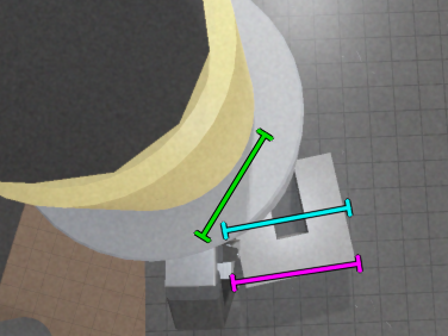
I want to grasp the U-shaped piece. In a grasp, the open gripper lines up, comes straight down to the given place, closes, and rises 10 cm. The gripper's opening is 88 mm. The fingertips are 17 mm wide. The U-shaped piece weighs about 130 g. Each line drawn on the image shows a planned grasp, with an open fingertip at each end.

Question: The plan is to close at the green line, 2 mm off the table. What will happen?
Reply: It slips out as the fingers close.
